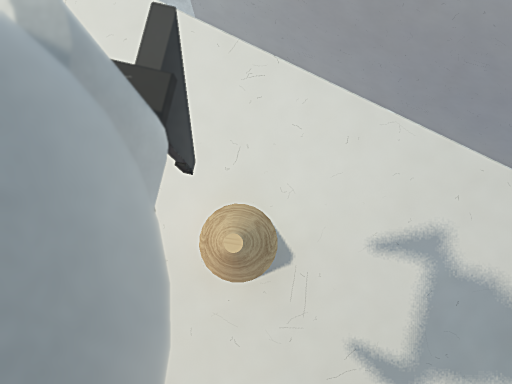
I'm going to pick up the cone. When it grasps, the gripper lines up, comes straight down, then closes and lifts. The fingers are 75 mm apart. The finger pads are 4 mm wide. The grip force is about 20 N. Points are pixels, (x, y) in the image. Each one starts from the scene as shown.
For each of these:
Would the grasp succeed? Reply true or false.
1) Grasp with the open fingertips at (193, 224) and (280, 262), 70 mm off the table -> true
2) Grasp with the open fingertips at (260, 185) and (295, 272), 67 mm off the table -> false
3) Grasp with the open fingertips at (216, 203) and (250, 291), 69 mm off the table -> true
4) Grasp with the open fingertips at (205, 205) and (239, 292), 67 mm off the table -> false
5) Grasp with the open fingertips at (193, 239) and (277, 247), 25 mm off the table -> true
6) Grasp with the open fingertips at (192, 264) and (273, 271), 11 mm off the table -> false
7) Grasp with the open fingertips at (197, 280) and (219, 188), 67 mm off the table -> false
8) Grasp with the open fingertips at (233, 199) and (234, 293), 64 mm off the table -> true
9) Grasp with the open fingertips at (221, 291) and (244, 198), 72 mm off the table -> true
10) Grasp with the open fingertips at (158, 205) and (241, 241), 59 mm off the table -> false
